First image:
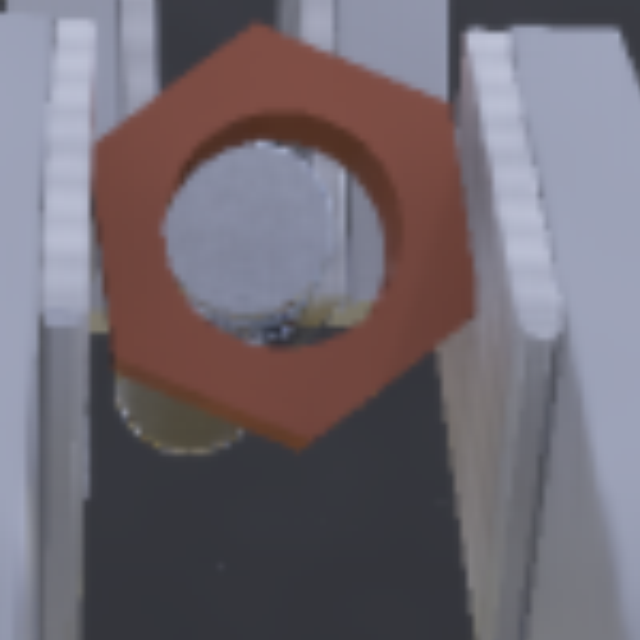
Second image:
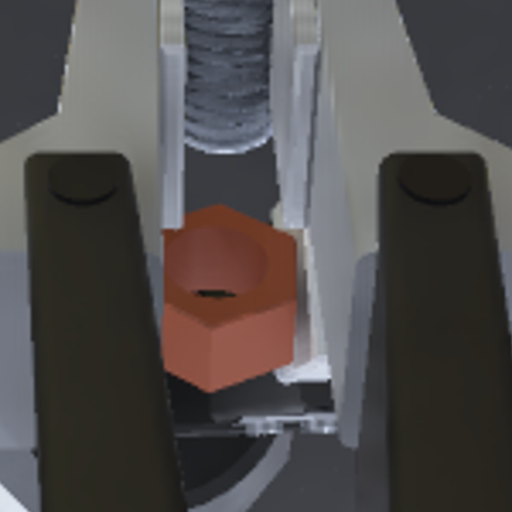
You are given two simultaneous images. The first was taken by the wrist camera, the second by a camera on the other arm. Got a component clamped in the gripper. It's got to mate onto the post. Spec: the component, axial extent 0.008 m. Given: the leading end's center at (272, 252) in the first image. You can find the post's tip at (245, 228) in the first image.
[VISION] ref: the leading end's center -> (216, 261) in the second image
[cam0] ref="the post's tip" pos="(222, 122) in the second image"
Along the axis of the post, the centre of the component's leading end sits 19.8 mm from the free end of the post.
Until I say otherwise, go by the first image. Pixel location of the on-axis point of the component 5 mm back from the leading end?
(278, 239)
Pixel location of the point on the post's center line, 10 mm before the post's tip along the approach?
(255, 202)
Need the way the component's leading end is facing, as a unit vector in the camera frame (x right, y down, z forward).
[-0.01, 0.18, 0.98]
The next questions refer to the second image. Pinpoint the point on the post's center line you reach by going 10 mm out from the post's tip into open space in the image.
(219, 208)
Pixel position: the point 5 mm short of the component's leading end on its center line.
(214, 299)
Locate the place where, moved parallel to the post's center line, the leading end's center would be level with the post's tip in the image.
(221, 98)
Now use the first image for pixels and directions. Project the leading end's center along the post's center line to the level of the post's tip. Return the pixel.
(251, 298)
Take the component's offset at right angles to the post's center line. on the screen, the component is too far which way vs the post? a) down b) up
a
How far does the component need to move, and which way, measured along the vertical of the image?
3.7 mm toward the top
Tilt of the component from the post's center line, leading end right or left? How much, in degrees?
0°
